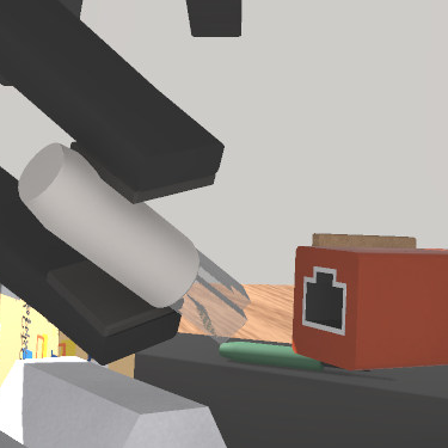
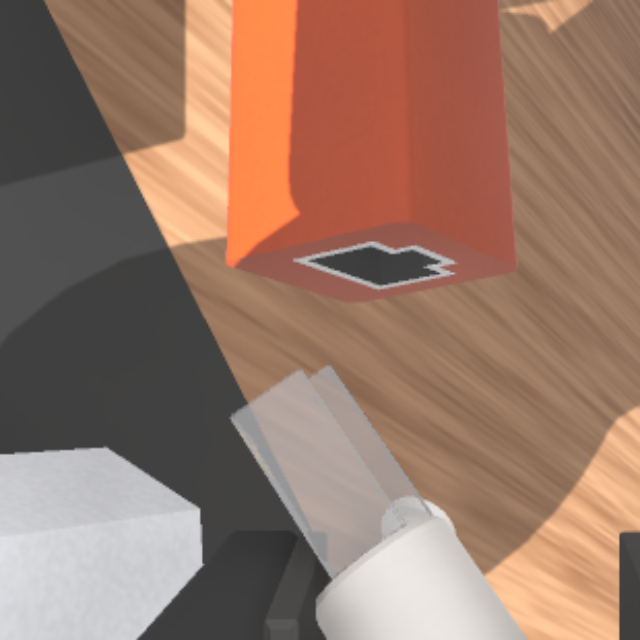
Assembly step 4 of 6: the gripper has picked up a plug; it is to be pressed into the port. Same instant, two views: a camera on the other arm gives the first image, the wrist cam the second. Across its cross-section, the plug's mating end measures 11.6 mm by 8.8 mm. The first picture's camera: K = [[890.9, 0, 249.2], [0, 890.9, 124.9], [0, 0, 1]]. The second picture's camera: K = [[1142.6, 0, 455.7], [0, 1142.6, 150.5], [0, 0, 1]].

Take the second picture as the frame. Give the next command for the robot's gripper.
Swing the plug's rear end 32.1° left and 10.3° to the far side, pivoting on its tip. Roll it 30.5° counterclockwise, as seen from its rear end. Move the plug 8.9 mm right and 7.3 mm to the far side. Then push it straight in.
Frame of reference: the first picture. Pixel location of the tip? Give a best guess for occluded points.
(226, 314)
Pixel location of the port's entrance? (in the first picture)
(323, 304)
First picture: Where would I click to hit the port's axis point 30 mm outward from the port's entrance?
(172, 307)
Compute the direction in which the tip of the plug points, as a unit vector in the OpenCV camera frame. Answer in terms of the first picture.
[0.62, 0.59, 0.52]
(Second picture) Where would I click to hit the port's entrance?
(376, 266)
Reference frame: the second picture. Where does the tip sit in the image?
(277, 409)
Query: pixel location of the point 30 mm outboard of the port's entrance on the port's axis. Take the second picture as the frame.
(385, 608)
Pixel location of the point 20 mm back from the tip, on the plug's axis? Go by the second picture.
(414, 619)
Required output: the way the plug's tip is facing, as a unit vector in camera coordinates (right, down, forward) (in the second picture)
[-0.58, -0.72, 0.38]
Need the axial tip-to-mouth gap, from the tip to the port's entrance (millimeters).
14.1 mm
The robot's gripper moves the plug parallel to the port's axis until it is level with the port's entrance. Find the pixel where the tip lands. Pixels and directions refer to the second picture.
(278, 246)
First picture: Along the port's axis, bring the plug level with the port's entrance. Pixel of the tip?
(291, 312)
